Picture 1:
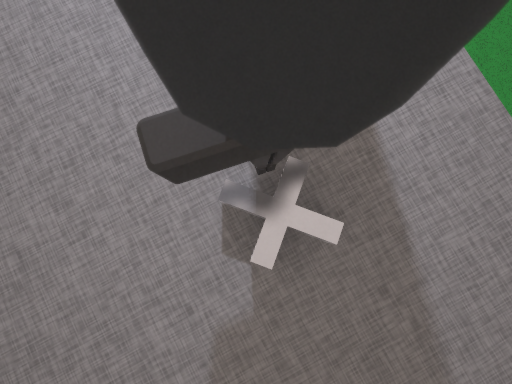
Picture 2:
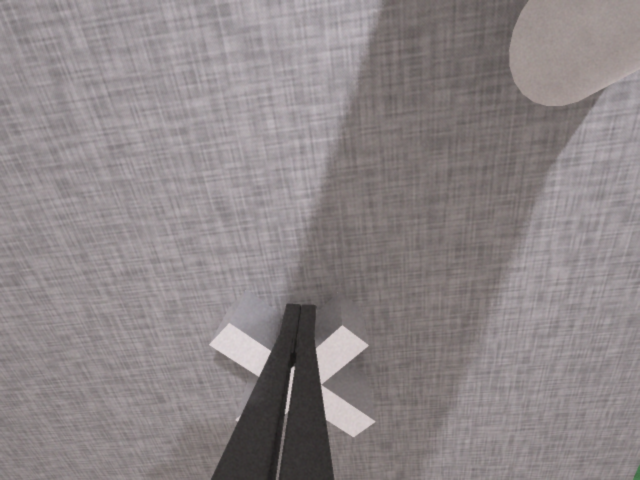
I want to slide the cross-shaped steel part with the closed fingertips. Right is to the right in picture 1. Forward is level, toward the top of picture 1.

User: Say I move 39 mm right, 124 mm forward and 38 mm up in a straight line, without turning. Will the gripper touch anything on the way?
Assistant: No
